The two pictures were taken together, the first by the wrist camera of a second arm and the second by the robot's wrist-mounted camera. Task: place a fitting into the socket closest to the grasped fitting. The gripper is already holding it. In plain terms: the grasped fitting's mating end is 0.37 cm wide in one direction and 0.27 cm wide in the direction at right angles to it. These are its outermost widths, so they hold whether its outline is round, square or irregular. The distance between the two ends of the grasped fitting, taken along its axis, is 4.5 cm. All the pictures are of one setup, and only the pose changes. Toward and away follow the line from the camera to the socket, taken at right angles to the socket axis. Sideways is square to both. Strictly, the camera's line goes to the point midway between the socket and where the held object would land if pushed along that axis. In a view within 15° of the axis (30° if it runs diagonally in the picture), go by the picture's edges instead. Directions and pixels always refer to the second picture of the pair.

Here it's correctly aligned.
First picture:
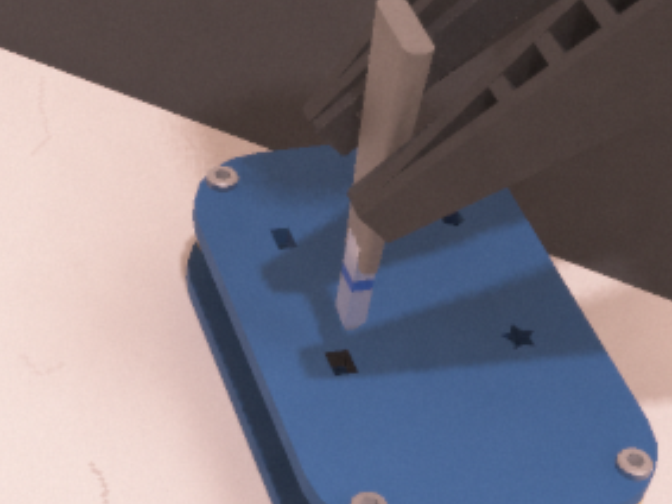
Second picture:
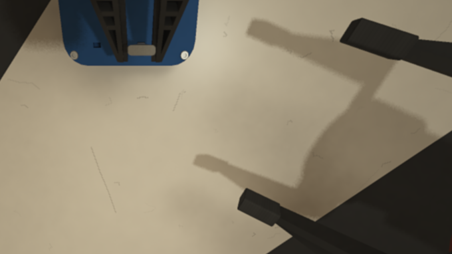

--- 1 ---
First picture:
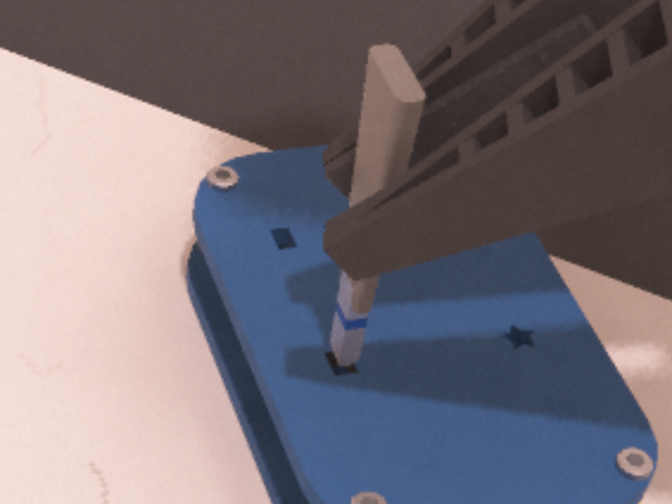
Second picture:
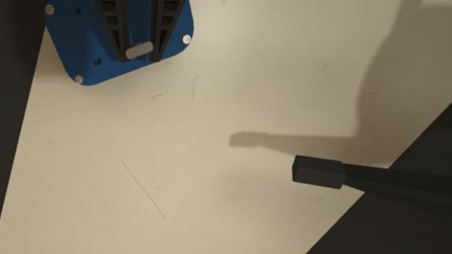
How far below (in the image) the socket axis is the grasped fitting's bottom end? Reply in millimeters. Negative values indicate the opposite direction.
0
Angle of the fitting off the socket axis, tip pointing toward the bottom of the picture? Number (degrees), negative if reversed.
0
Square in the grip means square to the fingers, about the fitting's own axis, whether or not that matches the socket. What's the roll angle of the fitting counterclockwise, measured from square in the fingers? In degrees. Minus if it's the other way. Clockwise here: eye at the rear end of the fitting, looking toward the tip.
+19
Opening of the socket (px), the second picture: (139, 45)

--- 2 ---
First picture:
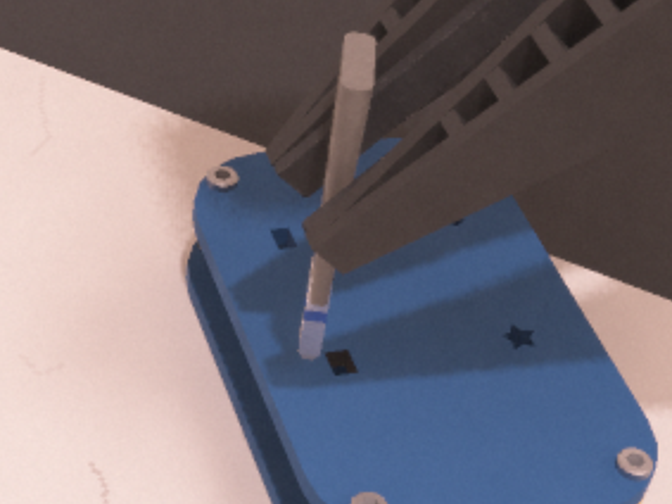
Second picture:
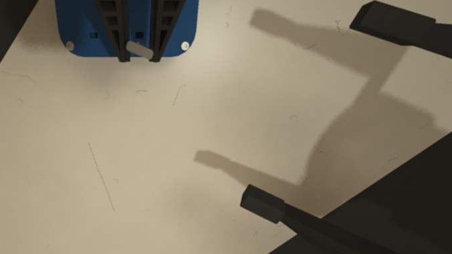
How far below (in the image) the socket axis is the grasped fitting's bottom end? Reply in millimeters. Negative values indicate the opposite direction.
+5
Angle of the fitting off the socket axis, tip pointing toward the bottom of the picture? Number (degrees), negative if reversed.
0
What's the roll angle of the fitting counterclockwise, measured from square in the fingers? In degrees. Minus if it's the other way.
-21
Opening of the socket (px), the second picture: (139, 35)

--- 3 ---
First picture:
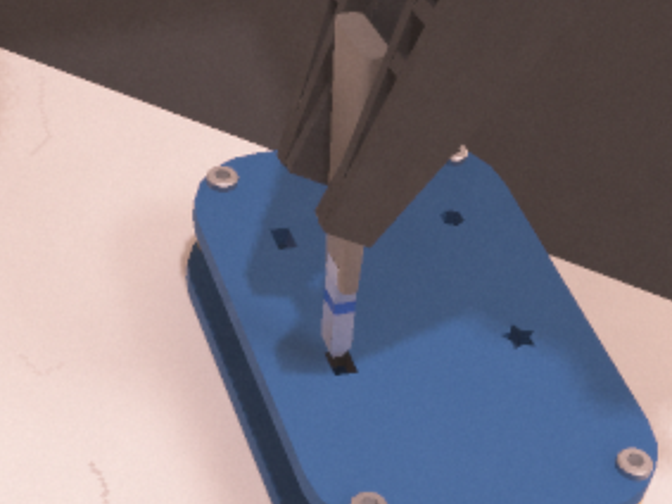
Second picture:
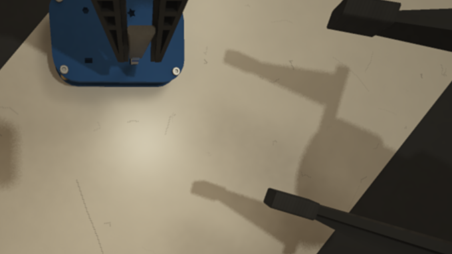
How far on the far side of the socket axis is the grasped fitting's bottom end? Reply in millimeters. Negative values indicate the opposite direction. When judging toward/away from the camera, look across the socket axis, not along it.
-1
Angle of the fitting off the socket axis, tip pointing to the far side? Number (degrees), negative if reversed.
+5
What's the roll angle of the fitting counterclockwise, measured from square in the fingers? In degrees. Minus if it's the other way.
+2
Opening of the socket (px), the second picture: (133, 61)

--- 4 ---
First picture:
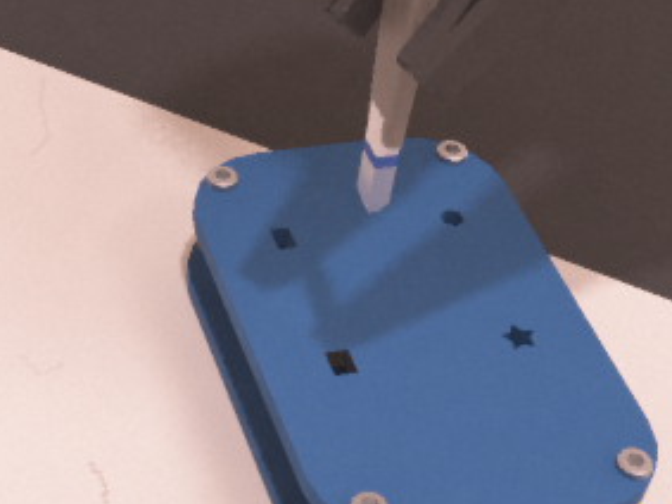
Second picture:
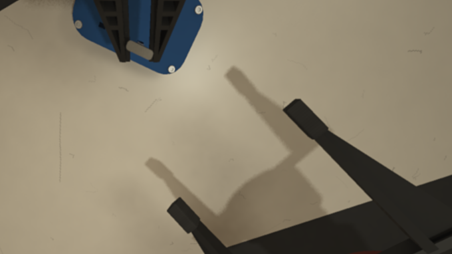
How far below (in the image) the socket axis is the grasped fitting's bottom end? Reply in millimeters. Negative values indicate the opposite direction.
0
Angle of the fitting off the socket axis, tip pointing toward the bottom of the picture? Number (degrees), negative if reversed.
0
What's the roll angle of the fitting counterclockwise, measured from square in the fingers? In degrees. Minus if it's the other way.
-23
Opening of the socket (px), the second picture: (139, 43)
